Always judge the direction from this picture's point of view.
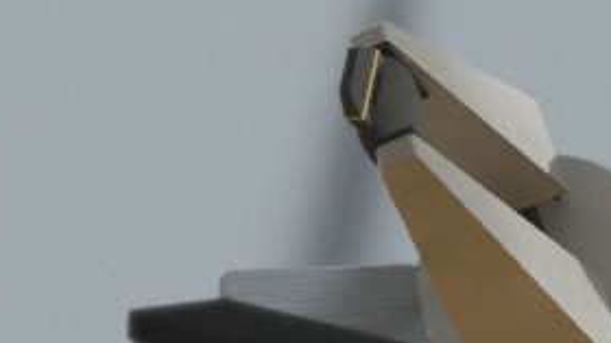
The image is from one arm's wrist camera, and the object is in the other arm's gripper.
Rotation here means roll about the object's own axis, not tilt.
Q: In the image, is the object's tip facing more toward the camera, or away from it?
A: Toward

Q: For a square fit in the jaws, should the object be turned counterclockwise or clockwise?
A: Counterclockwise
